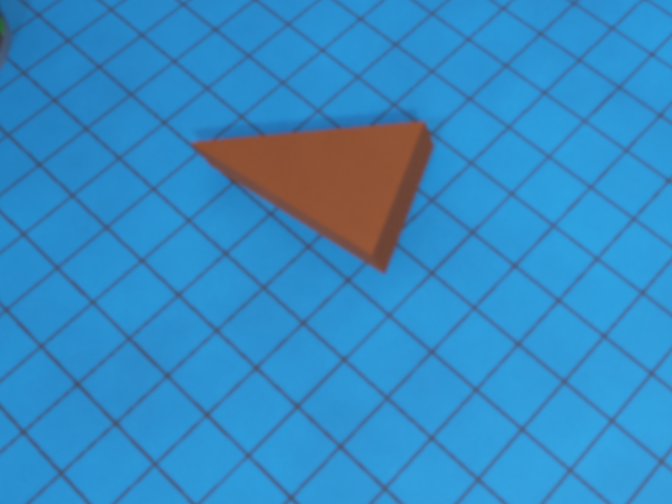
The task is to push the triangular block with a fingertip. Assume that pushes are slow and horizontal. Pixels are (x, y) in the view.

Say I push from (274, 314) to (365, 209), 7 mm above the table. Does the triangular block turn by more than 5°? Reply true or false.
true
